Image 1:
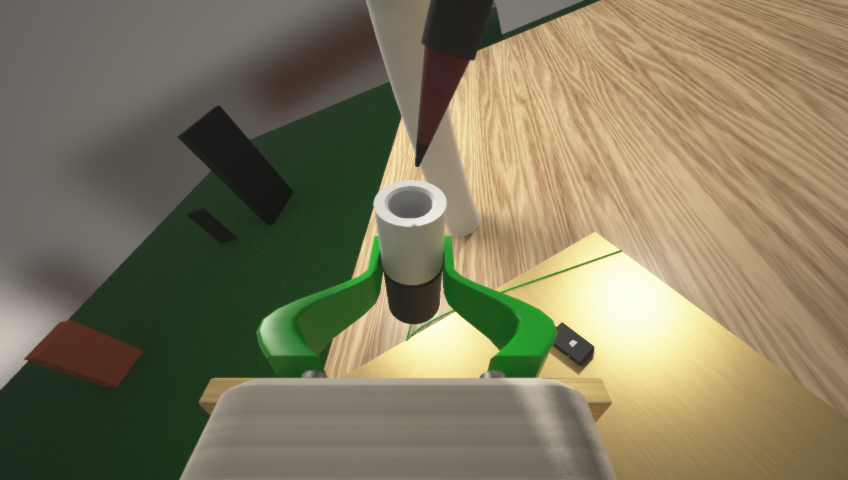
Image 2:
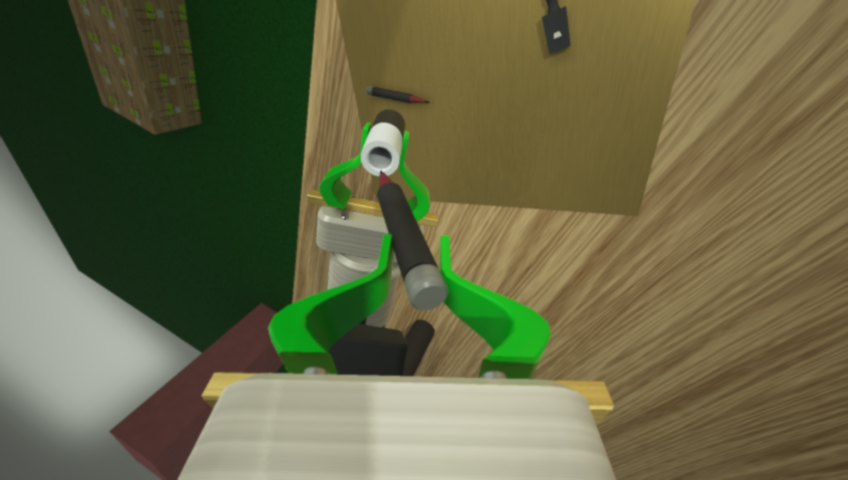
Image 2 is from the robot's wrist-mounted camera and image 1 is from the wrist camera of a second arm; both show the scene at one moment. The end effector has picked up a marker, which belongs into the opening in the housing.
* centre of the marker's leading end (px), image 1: (416, 166)
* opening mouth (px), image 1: (410, 201)
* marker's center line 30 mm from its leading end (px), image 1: (453, 29)
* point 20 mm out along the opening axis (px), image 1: (407, 135)
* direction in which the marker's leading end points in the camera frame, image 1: [-0.26, 0.76, 0.60]
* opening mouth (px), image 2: (380, 159)
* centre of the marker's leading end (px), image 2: (381, 171)
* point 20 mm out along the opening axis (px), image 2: (374, 177)
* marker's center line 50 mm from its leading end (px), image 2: (400, 222)
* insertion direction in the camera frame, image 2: [0.02, -0.64, 0.77]
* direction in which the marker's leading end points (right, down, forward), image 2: [-0.26, -0.56, 0.78]
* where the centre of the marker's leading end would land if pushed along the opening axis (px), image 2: (383, 160)
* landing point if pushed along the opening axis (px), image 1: (417, 202)
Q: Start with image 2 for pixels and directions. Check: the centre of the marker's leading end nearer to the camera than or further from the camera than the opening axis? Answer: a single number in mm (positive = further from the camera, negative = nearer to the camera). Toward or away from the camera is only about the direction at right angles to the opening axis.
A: 0
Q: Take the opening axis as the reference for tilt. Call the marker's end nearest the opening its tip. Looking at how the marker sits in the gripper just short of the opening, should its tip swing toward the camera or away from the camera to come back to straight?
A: Its tip should swing 9.1° toward the camera.
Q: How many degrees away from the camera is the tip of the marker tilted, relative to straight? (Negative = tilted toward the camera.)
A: 9.1°
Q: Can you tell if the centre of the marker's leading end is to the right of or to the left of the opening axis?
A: right
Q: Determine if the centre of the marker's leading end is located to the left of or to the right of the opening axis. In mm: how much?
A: right, 2 mm
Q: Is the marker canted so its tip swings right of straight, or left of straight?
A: Left
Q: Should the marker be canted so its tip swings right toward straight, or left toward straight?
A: Right
